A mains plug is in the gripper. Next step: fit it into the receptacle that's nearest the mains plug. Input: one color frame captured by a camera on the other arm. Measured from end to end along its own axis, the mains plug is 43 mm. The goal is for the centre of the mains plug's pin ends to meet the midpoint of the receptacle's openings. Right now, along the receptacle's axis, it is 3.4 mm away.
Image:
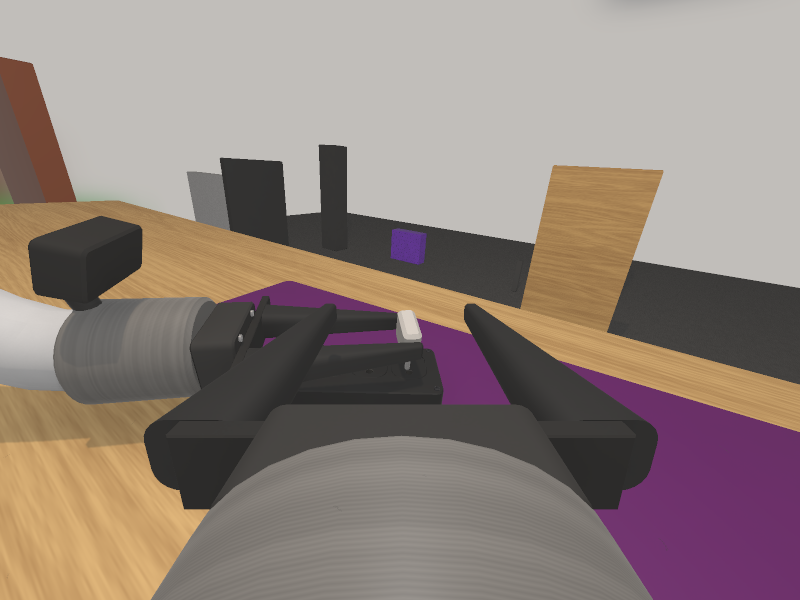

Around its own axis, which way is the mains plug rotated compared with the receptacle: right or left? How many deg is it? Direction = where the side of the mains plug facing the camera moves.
Right, 8 deg
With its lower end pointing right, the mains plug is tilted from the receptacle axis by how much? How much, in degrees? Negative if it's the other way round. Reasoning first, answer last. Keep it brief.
Lower end at [404, 359]
30 mm back along its center line: [408, 333]
If it were straight, that would be at [407, 328]
The difference has a component of 1.3 px right
At about 1.24 px/mm, that's 1.3 / 1.24 = 1.0 mm
Its tail end leans asin(1.0 / 30) = 2° that way, so its lower end points left
So: -2
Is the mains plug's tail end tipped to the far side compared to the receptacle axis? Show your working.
Lower end at [404, 359]
30 mm back along its center line: [408, 333]
If it were straight, that would be at [407, 328]
The difference has a component of 4.3 px to the near side
At about 0.59 px/mm, that's 4.3 / 0.59 = 7.3 mm
Its tail end leans asin(7.3 / 30) = 14° that way, so its lower end points to the far side
So: No
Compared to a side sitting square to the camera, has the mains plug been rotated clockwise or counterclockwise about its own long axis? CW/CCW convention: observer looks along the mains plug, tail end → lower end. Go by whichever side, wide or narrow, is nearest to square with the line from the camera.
Counterclockwise
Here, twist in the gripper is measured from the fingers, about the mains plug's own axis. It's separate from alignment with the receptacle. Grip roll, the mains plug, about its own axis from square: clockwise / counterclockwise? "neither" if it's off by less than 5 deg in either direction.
neither
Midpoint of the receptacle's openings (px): [408, 365]
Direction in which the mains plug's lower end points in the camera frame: [-0.08, 0.80, 0.60]
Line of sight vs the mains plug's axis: 43 deg
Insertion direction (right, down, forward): [-0.06, 0.92, 0.39]
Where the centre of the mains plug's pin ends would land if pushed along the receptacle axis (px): [404, 362]
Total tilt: 14 deg
